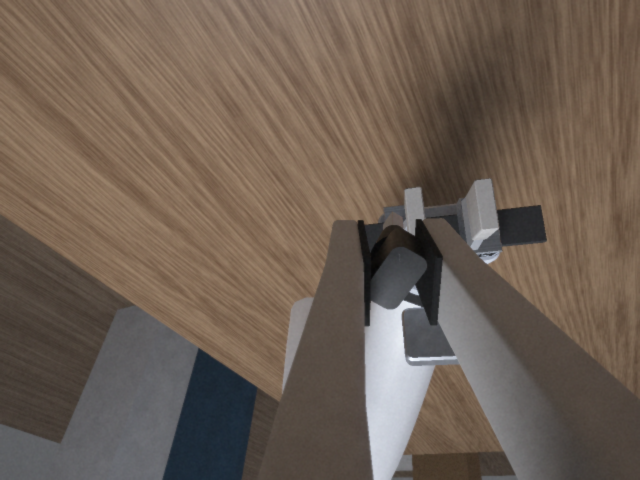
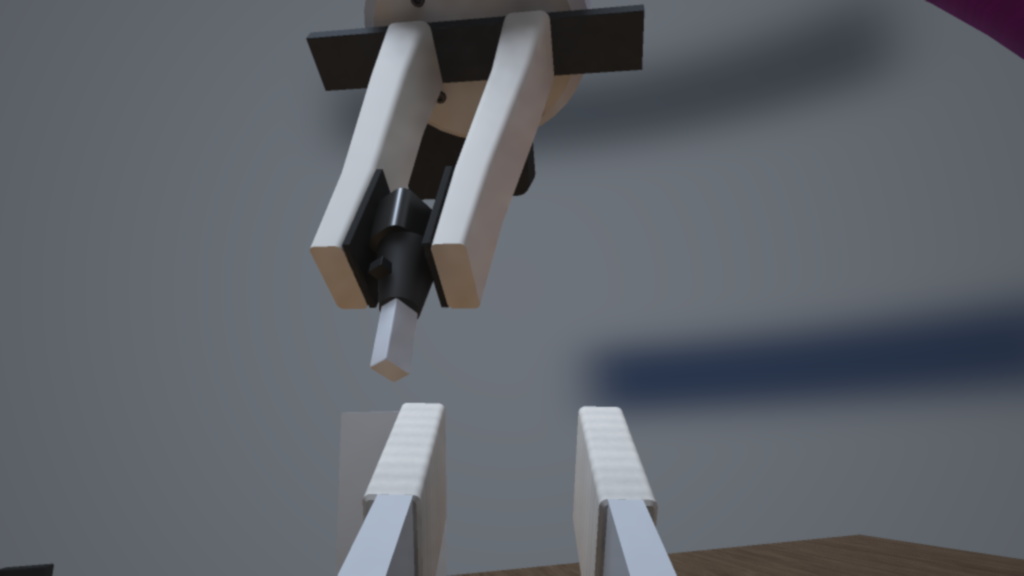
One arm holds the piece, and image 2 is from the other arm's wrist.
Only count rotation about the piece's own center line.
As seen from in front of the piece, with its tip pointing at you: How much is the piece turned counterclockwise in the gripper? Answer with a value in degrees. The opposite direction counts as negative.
30
